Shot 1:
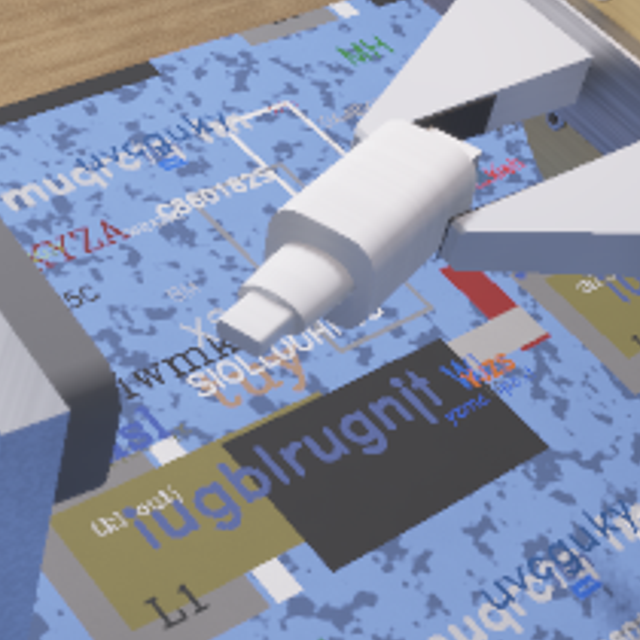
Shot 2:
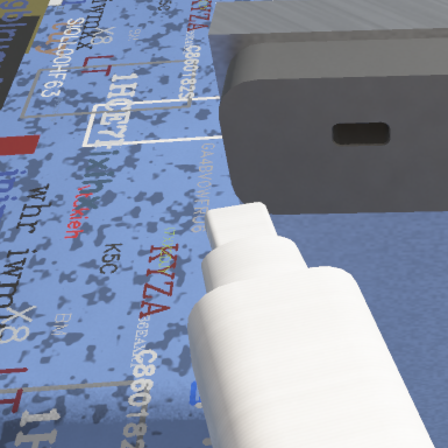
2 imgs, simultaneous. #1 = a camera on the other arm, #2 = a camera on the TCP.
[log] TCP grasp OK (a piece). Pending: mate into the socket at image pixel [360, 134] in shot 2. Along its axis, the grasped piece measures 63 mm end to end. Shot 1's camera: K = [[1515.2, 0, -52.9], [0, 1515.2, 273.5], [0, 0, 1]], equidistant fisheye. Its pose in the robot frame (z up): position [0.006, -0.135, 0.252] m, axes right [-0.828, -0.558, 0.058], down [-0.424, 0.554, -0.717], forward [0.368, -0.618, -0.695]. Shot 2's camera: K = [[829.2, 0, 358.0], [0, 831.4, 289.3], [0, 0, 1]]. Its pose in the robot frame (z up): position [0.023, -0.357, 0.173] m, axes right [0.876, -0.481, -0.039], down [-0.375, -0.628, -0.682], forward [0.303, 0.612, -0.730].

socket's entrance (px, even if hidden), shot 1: [42, 332]
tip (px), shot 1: [238, 338]
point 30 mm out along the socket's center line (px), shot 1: [218, 273]
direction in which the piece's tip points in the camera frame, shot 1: [-0.69, 0.48, -0.54]
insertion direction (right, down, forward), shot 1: [-0.89, 0.27, -0.36]
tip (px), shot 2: [234, 215]
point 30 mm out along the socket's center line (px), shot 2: [358, 283]
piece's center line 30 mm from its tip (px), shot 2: [300, 399]
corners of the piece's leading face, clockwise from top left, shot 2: [202, 210], [265, 200], [265, 221], [204, 231]
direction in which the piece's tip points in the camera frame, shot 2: [-0.32, -0.68, 0.66]
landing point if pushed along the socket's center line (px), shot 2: [252, 112]
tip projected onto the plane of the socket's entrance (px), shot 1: [102, 387]

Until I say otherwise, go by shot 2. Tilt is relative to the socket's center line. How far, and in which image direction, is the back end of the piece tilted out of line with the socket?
19° to the right

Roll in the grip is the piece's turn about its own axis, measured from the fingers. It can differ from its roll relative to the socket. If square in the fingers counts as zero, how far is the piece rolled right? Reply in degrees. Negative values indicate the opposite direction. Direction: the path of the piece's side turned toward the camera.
+6

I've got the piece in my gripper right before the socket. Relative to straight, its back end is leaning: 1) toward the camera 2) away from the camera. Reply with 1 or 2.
1

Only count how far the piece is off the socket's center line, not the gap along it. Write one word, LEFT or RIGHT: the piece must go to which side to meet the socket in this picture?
RIGHT

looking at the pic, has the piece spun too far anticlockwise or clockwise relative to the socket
clockwise

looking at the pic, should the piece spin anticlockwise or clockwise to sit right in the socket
anticlockwise

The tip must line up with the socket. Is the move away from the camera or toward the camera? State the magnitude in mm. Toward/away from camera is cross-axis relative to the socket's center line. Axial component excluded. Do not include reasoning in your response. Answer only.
away, 1.8 mm
